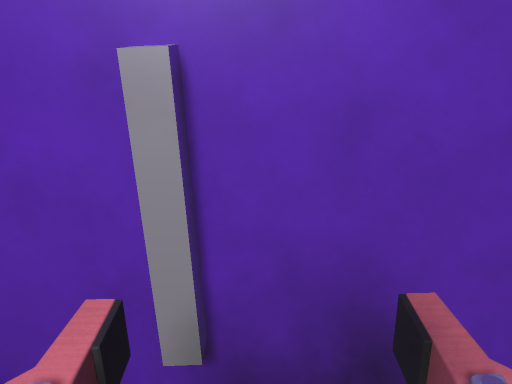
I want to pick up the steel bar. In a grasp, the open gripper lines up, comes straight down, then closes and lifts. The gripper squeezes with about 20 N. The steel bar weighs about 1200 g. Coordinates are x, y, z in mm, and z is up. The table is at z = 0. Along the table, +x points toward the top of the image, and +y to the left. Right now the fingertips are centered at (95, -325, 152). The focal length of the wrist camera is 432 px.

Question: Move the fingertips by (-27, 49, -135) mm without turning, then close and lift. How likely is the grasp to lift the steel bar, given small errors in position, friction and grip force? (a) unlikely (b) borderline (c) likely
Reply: c

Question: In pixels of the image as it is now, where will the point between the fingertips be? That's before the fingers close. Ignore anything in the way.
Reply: (176, 219)

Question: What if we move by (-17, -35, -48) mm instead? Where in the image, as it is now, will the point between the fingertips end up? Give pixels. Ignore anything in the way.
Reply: (344, 285)
